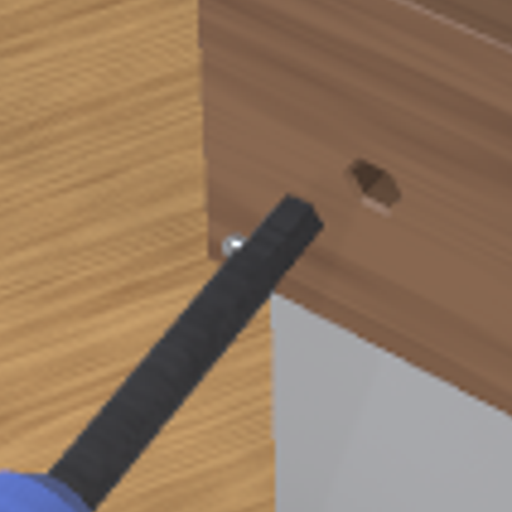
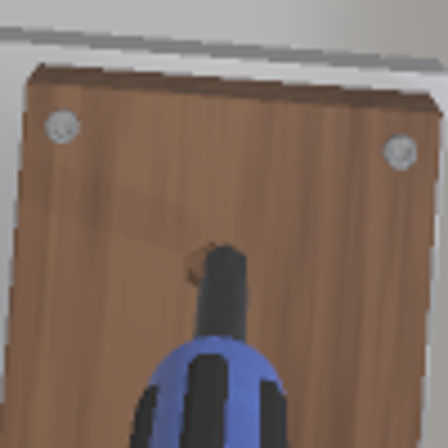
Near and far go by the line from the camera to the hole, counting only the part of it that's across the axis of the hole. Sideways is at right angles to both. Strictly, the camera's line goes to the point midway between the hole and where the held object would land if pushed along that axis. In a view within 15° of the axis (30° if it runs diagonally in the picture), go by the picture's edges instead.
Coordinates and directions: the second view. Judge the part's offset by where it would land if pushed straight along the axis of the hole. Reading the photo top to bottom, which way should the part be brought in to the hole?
Toward the bottom

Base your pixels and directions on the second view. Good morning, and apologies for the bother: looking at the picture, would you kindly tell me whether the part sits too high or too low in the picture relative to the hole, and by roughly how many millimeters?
Too high, by 3.4 mm

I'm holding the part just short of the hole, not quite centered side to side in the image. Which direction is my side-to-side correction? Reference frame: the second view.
Leftward.

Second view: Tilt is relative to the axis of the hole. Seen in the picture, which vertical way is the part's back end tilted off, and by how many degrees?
Down, 2°

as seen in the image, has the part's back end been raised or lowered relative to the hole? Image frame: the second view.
it's been lowered.
